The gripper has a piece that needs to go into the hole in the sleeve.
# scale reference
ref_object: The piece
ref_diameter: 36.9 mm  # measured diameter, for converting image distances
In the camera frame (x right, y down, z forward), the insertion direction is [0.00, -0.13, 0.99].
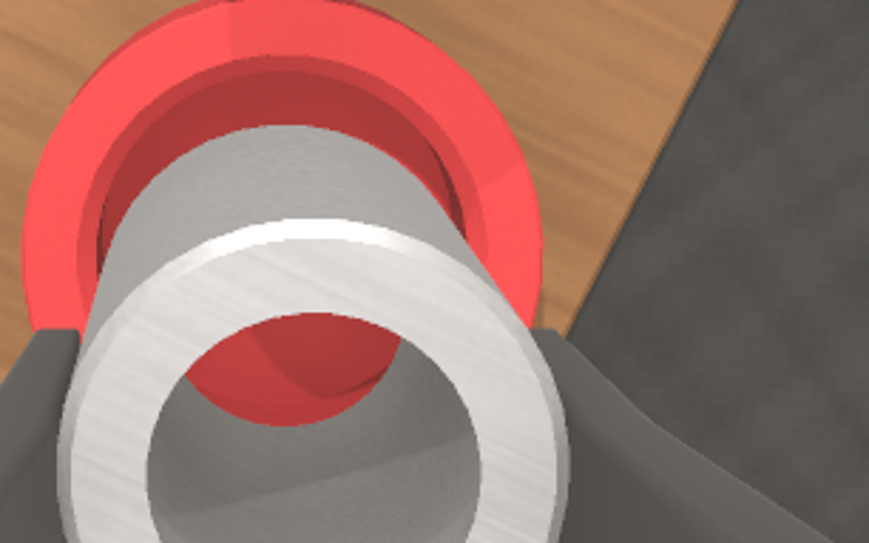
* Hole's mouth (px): [282, 259]
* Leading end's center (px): [284, 309]
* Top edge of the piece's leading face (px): [285, 125]
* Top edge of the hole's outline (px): [283, 73]
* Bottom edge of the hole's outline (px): [281, 441]
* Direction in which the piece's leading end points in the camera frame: [0.00, -0.12, 0.99]

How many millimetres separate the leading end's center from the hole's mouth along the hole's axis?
Unclear from nearly end-on: probably 1 to 22 mm. A side view would help.
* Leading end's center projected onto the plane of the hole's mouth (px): [277, 269]

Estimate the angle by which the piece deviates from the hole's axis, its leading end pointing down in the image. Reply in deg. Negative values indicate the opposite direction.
0

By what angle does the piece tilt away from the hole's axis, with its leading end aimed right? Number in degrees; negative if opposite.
0

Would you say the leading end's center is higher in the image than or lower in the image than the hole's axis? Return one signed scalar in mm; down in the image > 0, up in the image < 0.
+1

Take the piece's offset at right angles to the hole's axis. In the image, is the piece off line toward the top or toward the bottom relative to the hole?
Toward the bottom
